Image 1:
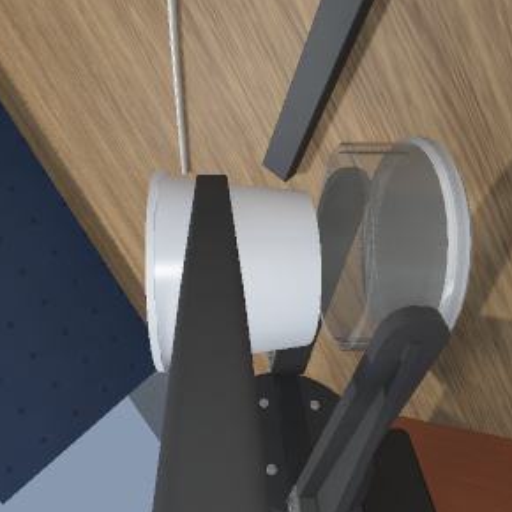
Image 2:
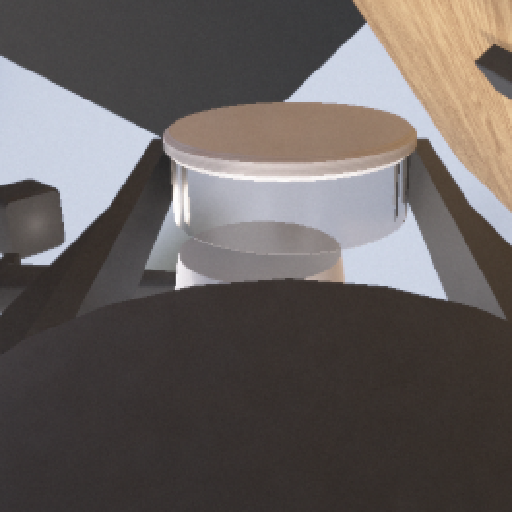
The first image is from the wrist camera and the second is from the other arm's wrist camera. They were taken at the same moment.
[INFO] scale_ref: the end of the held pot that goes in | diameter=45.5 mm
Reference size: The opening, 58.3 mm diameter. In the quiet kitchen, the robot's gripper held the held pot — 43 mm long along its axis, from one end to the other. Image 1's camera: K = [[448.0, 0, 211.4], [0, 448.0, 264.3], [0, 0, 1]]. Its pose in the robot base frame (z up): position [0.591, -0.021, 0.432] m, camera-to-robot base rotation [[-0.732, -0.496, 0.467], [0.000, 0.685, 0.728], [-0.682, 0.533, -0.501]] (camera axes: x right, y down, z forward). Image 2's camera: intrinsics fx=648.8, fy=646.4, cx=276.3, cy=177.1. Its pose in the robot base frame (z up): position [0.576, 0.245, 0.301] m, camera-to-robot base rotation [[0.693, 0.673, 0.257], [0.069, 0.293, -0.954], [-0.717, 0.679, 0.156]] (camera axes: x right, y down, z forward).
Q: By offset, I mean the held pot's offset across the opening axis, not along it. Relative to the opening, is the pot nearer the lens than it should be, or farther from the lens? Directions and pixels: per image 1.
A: Nearer
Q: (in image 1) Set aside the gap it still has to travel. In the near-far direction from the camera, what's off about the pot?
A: It's too near the camera.
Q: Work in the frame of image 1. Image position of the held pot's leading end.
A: (302, 268)
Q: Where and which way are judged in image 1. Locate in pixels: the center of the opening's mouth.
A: (336, 247)
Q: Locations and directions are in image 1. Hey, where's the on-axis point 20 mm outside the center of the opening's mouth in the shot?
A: (272, 247)
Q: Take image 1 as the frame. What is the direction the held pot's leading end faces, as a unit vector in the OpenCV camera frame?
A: [1.00, -0.02, 0.00]
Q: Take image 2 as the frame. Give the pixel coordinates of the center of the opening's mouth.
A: (290, 208)
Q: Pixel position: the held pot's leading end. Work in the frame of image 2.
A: (260, 249)
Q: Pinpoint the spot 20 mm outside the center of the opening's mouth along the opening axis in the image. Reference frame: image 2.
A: (291, 274)
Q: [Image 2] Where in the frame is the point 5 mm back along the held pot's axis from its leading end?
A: (260, 265)
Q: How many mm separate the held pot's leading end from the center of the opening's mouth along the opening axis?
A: 12 mm
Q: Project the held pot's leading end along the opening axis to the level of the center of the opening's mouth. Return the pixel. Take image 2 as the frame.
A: (259, 210)
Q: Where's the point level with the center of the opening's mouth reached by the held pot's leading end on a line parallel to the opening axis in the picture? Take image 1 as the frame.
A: (341, 268)
